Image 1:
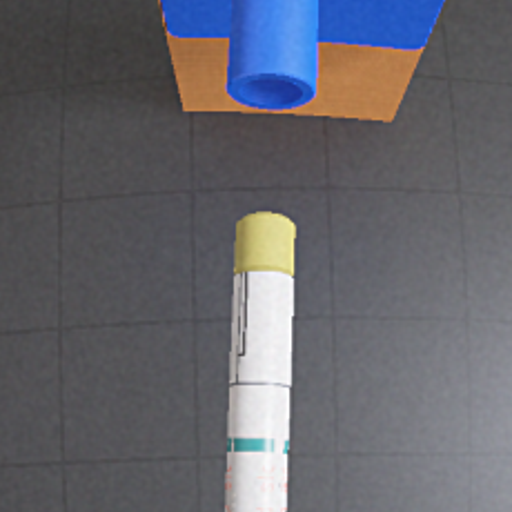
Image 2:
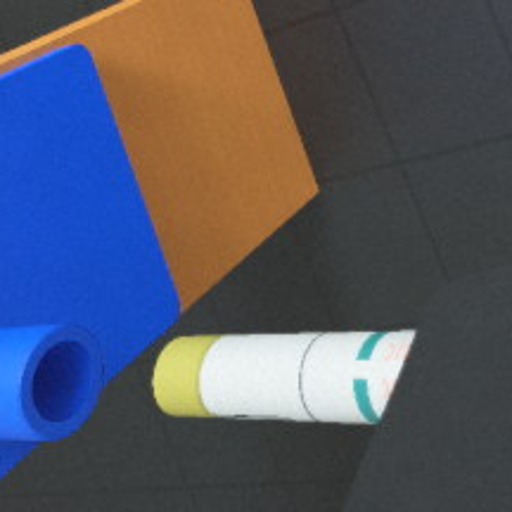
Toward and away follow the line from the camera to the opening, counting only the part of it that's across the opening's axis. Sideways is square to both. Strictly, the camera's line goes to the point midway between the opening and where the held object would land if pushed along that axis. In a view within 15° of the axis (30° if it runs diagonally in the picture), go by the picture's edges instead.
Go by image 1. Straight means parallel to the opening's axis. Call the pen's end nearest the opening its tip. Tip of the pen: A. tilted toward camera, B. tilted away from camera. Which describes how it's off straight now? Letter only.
B
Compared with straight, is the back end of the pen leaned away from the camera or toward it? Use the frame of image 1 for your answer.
Toward the camera
